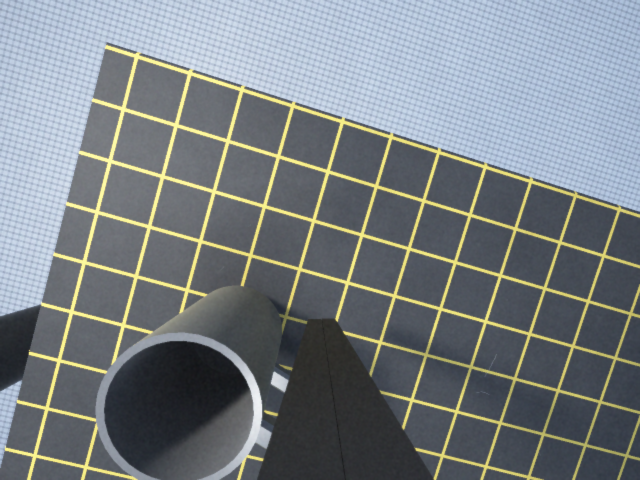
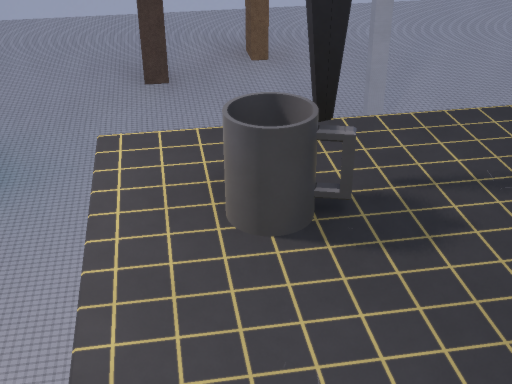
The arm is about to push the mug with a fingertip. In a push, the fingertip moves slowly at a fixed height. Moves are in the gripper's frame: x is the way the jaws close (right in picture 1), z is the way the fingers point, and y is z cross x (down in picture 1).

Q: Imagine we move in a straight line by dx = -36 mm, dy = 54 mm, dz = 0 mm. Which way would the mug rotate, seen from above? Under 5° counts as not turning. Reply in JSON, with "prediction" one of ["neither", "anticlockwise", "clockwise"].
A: {"prediction": "clockwise"}

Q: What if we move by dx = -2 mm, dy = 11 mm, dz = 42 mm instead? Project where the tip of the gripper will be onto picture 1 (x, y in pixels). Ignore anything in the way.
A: (316, 316)

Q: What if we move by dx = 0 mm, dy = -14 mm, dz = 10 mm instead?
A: (320, 293)

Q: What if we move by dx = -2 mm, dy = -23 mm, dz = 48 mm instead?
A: (316, 267)

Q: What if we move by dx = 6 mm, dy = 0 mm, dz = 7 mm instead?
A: (330, 318)

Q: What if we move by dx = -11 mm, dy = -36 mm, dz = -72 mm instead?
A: (295, 290)

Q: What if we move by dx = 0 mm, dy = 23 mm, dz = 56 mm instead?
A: (317, 325)
